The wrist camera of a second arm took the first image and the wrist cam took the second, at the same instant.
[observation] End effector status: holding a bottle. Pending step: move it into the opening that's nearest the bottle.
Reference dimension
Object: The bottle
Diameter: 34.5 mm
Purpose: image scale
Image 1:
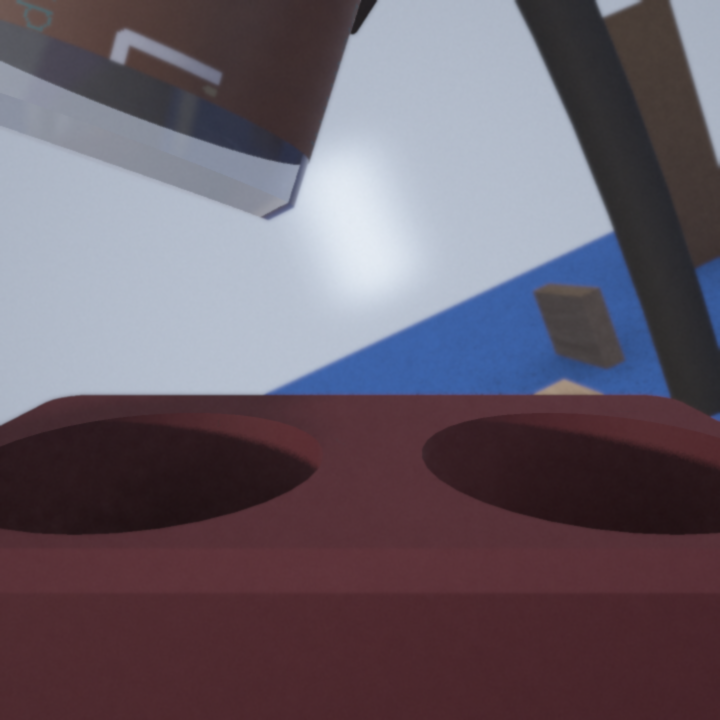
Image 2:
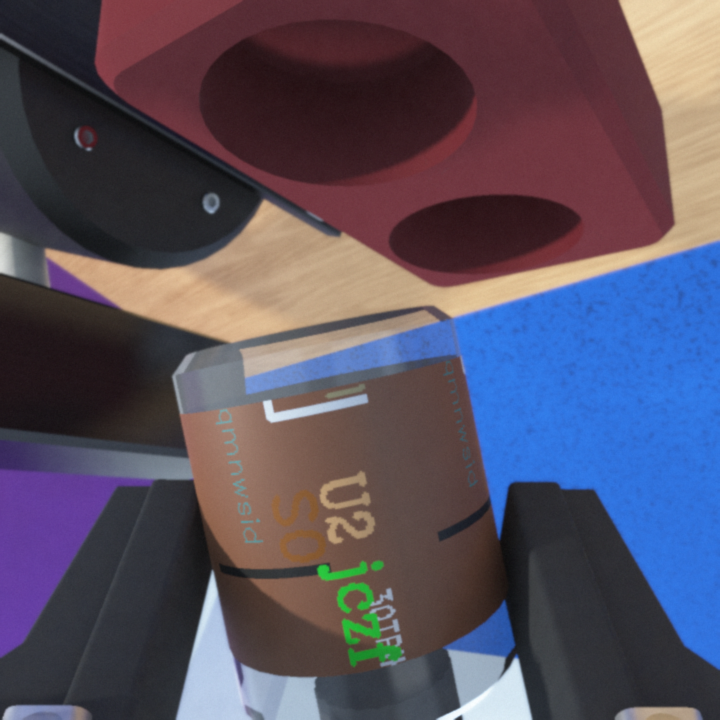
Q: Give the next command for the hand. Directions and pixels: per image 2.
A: Swing the bottle's back end 13 degrees left and 14 degrees closer to the camera, pivoting on its leading end. Shift the bottle 2.8 mm right and 0.7 mm closer to the camera. Then push it straight in.
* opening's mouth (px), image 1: (149, 458)
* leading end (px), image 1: (108, 165)
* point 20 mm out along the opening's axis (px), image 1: (137, 263)
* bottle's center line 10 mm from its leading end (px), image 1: (138, 56)
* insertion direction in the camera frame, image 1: [0.00, 0.98, 0.18]
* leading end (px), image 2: (312, 331)
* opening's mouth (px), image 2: (338, 119)
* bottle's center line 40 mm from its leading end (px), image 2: (377, 648)
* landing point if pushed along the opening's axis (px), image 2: (317, 121)
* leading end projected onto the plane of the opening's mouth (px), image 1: (129, 466)

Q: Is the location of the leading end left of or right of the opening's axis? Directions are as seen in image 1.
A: left

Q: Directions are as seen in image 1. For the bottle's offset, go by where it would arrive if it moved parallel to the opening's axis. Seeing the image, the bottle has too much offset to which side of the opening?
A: The left
